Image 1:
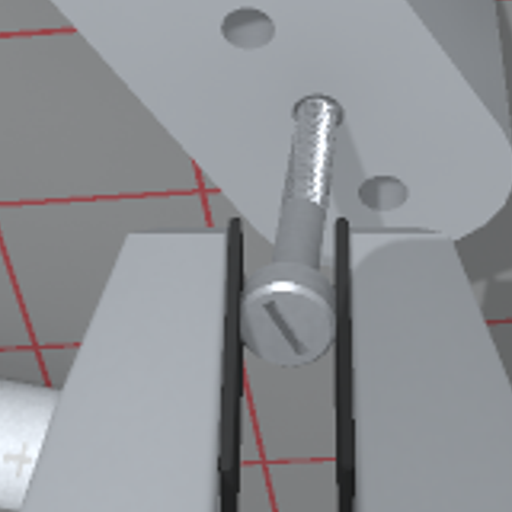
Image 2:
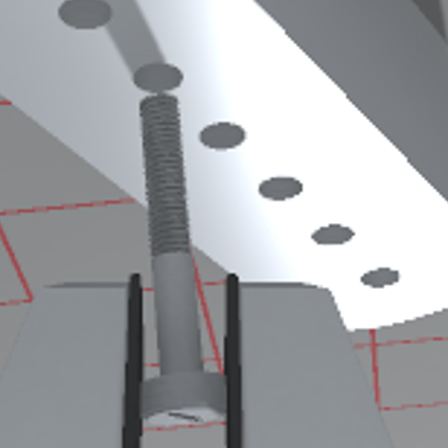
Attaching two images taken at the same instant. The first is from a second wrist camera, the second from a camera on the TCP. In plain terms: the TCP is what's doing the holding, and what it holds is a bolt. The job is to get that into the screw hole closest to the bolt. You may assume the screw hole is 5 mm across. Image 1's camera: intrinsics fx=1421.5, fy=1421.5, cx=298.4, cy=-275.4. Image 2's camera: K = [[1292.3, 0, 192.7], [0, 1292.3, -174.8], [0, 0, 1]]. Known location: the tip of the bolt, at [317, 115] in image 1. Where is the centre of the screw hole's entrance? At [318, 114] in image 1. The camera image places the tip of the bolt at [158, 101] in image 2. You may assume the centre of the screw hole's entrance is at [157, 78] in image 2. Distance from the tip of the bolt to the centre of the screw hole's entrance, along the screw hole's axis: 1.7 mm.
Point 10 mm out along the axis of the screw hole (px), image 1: [315, 194]
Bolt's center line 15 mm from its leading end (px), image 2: [171, 253]
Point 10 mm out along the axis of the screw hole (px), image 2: [159, 166]
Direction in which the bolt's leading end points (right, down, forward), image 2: [-0.09, -0.82, 0.57]
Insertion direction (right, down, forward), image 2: [-0.04, -0.68, 0.73]
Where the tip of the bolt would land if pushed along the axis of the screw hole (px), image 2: [158, 87]
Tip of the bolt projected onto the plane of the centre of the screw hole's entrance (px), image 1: [318, 102]
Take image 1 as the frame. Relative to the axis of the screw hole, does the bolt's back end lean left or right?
Left
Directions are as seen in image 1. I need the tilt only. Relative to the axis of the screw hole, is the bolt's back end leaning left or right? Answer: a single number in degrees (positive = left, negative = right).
+4
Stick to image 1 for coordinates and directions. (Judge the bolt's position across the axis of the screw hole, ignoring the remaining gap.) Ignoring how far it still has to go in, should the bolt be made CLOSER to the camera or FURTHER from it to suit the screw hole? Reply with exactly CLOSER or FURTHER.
FURTHER
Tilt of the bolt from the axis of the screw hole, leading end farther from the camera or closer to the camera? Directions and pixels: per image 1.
Farther
